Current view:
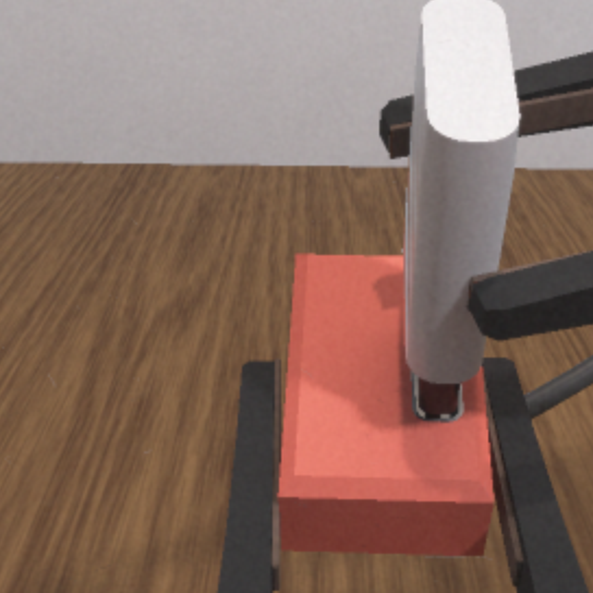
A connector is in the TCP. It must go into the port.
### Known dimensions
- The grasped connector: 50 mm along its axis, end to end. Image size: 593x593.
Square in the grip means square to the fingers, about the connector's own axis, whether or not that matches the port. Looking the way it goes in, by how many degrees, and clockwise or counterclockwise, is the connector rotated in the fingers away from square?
It's rotated 18° clockwise away from square.
